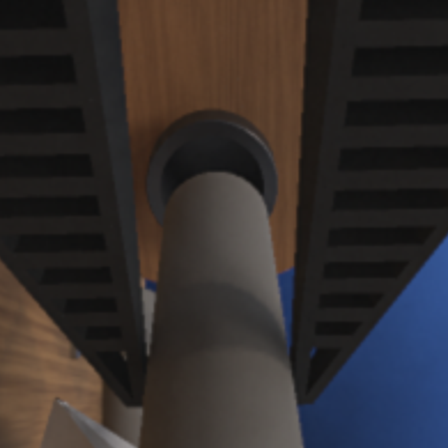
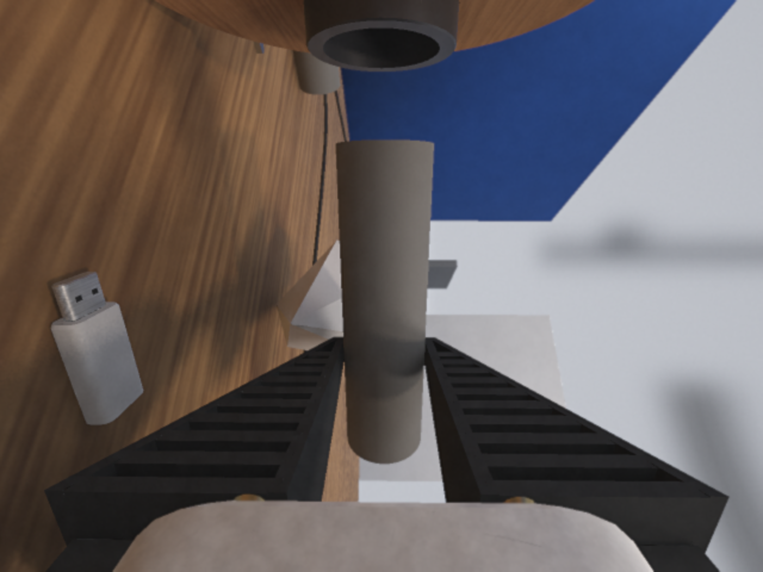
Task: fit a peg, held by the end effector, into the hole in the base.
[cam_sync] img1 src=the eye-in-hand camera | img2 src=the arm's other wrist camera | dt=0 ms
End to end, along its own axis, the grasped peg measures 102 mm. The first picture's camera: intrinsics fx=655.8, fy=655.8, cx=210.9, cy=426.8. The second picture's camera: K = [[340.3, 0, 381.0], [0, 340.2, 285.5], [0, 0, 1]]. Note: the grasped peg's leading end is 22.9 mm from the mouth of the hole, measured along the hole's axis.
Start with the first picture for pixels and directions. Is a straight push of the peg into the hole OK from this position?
Yes. It's lined up and straight, so guide it straight in.
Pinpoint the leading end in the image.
[215, 223]
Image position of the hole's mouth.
[212, 189]
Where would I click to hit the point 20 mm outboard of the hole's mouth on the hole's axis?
[212, 220]
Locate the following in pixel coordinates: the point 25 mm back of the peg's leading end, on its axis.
[216, 270]
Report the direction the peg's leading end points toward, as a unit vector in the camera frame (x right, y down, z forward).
[0.00, -0.68, 0.74]
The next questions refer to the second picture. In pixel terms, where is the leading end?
[384, 144]
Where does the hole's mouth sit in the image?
[381, 51]
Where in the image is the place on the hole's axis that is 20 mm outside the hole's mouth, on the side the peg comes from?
[381, 133]
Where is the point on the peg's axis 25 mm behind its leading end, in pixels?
[384, 231]
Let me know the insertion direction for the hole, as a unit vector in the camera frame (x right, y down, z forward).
[0.00, -0.95, -0.31]
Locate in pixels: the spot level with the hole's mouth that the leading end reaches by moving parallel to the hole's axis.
[385, 50]
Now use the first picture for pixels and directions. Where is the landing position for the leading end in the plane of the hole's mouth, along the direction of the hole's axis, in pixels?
[215, 188]
